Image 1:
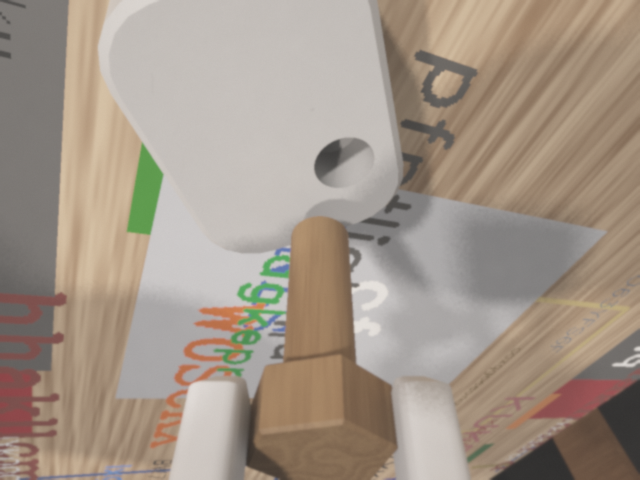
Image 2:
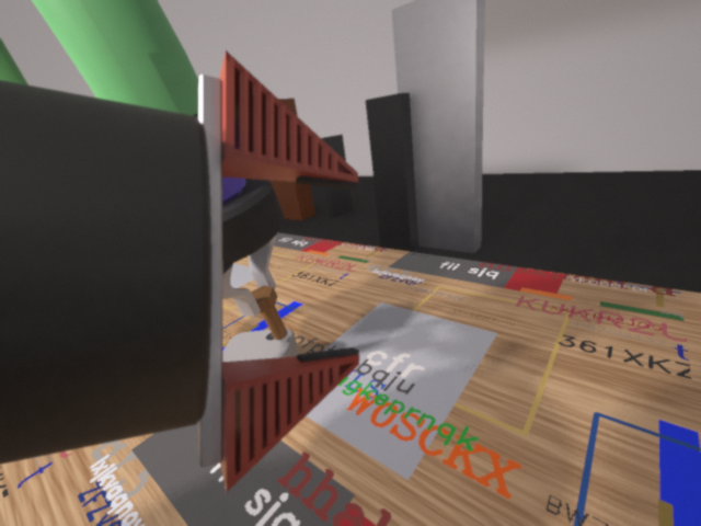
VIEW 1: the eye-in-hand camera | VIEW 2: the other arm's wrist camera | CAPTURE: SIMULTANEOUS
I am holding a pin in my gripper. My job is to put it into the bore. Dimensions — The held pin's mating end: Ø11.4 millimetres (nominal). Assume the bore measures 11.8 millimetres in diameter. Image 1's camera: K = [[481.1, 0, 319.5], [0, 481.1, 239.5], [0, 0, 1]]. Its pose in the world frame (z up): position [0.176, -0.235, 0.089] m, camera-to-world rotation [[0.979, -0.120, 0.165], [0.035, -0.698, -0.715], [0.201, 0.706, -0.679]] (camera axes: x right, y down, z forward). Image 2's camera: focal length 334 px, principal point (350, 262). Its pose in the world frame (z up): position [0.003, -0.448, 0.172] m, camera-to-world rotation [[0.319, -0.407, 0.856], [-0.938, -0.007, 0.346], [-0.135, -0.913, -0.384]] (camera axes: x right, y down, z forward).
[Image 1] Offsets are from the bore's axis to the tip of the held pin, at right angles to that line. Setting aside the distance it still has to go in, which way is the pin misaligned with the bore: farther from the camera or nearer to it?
Farther
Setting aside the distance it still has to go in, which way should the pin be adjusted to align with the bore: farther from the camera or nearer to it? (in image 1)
Nearer
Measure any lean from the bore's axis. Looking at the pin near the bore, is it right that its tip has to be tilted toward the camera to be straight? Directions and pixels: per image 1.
Yes
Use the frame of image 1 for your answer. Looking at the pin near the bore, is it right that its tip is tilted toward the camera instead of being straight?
No
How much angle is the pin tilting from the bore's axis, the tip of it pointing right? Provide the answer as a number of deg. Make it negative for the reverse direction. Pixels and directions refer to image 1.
10
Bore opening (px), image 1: (344, 163)
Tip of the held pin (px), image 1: (319, 238)
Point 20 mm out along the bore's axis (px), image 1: (373, 237)
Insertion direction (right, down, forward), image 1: [-0.20, -0.71, 0.68]
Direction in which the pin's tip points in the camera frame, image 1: [0.00, -0.68, 0.73]
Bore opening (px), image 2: (272, 335)
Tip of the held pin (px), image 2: (281, 334)
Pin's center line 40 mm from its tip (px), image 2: (261, 297)
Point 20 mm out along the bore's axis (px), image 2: (267, 315)
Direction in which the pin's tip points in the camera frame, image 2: [0.24, 0.81, 0.53]
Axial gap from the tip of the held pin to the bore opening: 6 mm
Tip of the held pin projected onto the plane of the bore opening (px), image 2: (282, 341)
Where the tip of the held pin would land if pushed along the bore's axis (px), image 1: (313, 216)
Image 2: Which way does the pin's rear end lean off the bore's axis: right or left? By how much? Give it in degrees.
Left, 10 degrees
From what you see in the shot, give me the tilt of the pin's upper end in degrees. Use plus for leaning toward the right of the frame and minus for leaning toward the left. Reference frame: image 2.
-10°
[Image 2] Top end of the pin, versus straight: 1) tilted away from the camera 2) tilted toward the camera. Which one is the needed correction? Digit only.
1
